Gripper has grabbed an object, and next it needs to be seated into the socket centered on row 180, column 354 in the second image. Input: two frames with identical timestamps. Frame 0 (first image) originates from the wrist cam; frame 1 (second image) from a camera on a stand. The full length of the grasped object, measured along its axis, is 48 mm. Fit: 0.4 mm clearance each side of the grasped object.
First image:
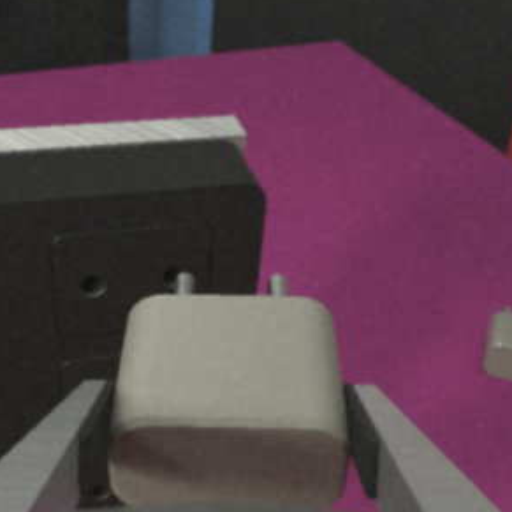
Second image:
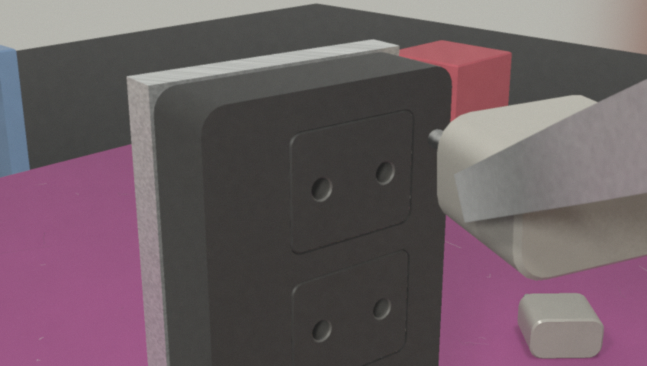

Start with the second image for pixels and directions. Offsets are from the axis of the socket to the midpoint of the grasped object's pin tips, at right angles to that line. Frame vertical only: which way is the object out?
Toward the top
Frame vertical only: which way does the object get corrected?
Toward the bottom
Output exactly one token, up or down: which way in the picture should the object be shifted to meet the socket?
down
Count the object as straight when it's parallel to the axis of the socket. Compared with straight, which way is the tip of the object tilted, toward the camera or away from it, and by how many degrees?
Away from the camera, 14°
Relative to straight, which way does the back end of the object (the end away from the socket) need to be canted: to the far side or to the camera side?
Far side
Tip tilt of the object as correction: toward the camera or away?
As correction, the tip should be tilted 14° toward the camera.
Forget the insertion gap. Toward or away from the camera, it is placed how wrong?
Too far away from the camera
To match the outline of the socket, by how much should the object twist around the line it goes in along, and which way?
Clockwise, 3°.
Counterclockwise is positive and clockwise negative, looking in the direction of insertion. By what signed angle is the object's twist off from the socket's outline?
+3°
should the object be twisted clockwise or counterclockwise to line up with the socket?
clockwise
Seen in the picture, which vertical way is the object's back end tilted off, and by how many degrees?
Down, 8°
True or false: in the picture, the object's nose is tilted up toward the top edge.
True
